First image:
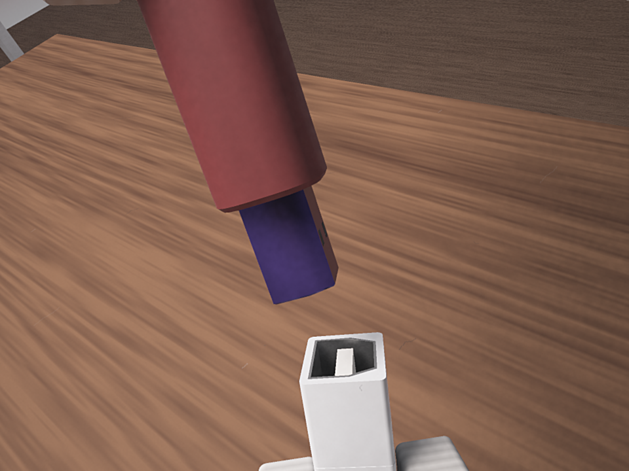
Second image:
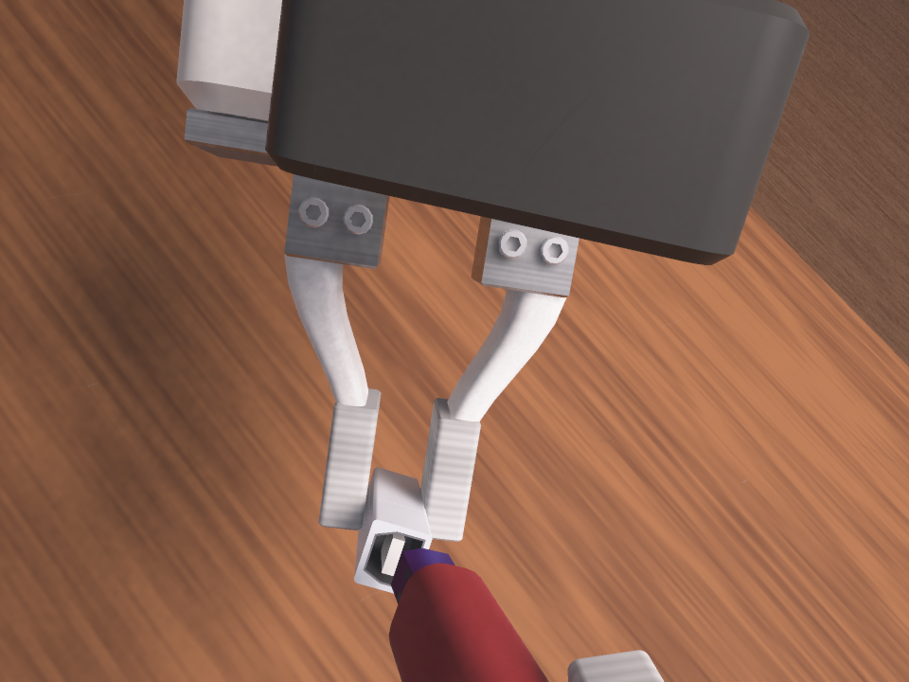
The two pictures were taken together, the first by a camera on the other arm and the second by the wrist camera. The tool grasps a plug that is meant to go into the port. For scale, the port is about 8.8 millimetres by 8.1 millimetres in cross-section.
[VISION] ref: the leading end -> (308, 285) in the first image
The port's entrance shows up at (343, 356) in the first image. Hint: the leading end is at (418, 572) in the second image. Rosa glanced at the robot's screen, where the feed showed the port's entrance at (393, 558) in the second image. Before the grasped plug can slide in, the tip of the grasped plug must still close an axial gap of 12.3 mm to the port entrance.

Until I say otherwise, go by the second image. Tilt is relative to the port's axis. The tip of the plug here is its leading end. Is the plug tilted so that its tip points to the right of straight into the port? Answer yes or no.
no

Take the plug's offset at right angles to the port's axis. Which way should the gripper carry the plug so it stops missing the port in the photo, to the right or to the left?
It should carry it to the left.

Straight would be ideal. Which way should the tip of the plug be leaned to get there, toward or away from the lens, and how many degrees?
Away from the lens, 7°

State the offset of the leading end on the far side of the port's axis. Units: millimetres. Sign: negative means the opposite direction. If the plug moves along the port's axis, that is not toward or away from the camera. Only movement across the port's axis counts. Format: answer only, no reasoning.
-2.0

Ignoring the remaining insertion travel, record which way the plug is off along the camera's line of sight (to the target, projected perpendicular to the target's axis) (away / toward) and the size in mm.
Toward, 2.0 mm
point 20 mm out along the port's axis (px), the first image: (324, 214)
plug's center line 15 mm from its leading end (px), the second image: (443, 624)
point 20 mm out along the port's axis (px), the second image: (396, 610)
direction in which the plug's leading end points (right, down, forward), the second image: [-0.27, -0.14, 0.95]
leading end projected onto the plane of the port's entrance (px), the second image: (413, 544)
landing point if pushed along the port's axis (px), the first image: (322, 372)

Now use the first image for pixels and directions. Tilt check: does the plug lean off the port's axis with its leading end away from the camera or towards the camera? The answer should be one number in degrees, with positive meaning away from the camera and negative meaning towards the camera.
-4

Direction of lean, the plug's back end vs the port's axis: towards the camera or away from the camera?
away

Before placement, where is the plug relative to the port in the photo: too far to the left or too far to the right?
It's too far to the left.
